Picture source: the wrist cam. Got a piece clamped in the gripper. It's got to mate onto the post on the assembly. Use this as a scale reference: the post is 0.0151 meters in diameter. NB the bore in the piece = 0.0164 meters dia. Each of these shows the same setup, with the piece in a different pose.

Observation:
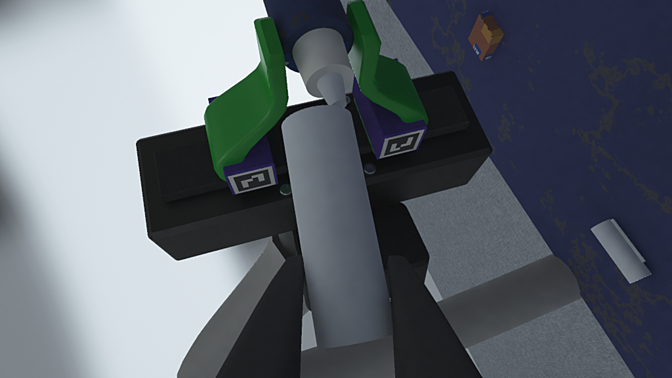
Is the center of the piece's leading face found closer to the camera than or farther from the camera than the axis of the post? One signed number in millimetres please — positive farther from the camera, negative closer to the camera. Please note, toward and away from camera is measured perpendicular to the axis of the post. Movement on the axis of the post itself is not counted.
-2
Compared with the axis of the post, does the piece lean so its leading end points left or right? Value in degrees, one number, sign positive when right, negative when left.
7
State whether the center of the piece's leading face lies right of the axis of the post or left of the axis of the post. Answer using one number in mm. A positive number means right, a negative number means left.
-7

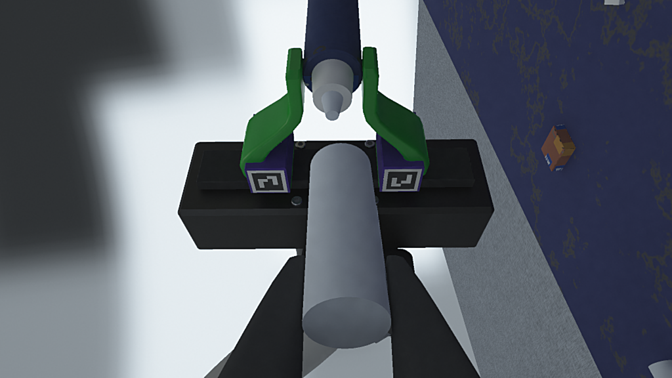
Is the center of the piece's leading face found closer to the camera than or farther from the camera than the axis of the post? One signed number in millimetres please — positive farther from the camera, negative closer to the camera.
2
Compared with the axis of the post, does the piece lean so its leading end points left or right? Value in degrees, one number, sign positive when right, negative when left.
-1
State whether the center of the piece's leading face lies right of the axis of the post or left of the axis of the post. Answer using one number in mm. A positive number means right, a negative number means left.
3

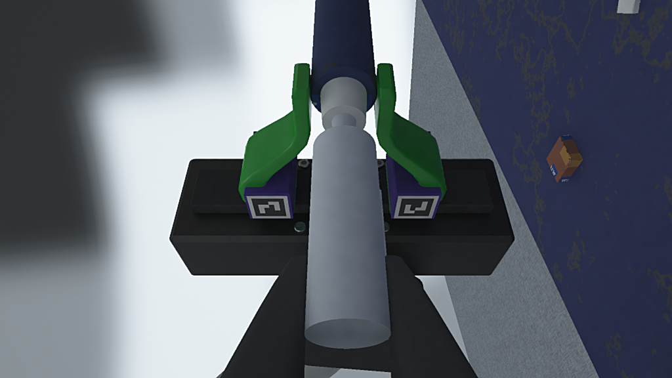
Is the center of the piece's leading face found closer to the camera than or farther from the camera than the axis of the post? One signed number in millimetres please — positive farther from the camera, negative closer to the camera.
0
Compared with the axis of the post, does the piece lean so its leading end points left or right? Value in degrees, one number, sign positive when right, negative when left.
0
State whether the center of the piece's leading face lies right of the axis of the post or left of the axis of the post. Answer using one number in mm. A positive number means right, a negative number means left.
0

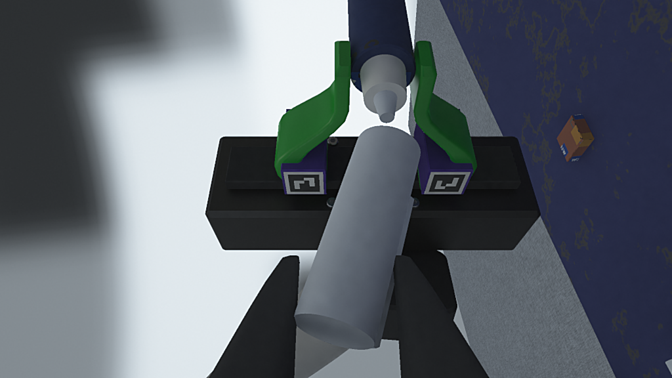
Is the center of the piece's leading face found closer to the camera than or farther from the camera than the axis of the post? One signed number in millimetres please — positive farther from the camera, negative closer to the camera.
0
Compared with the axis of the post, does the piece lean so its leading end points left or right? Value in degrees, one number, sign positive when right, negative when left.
16
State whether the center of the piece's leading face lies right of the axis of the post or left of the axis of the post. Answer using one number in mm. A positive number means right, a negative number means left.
0

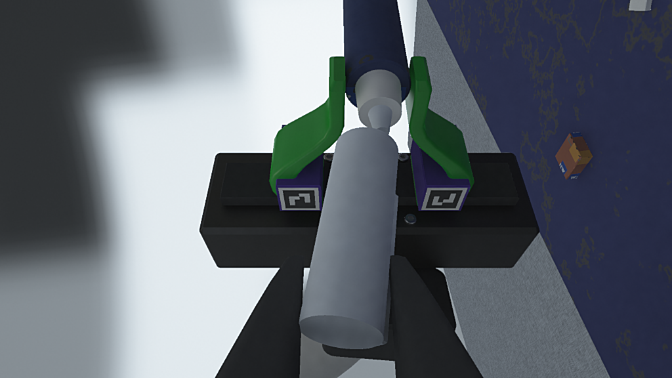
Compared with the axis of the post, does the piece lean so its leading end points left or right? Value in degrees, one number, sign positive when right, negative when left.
8
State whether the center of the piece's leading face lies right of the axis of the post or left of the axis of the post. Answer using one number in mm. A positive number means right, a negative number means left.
-5

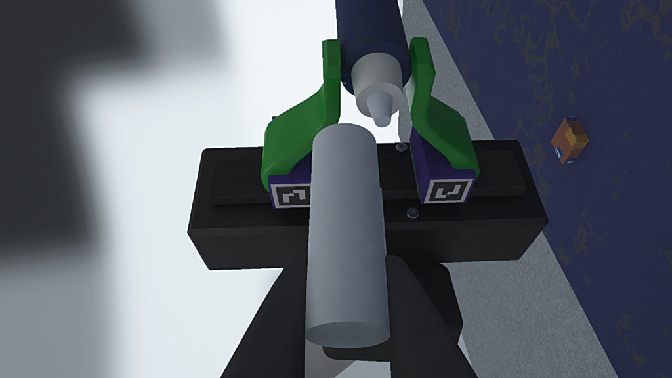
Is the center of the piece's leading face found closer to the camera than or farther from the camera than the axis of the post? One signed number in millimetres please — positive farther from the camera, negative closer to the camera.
7
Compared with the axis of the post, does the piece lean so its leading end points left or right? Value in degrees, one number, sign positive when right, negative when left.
2
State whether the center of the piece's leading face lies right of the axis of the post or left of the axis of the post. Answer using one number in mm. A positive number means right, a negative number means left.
-11

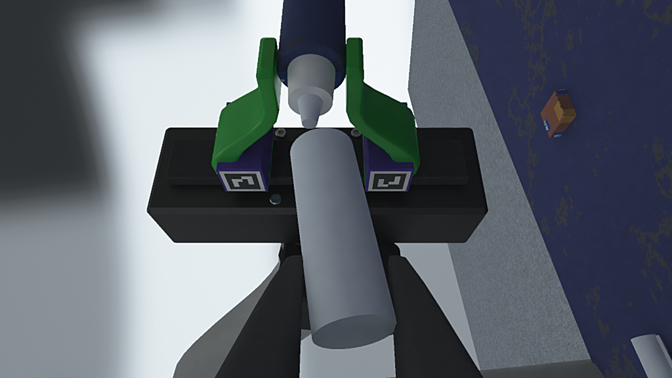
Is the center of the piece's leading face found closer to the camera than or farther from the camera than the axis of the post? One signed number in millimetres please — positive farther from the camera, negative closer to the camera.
4
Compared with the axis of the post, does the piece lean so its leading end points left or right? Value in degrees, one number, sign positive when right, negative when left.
-8
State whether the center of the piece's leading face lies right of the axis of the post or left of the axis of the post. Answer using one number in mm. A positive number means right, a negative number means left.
4

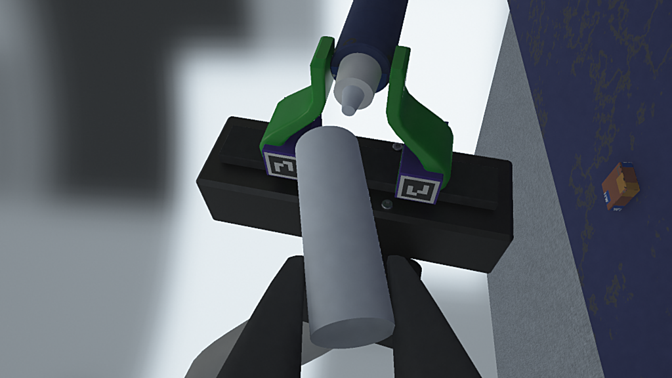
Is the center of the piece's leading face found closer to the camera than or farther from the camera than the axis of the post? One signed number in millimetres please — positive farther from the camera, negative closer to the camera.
-2
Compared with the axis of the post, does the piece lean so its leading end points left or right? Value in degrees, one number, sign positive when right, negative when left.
-19
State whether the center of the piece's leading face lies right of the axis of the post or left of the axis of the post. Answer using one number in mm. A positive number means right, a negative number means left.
-3
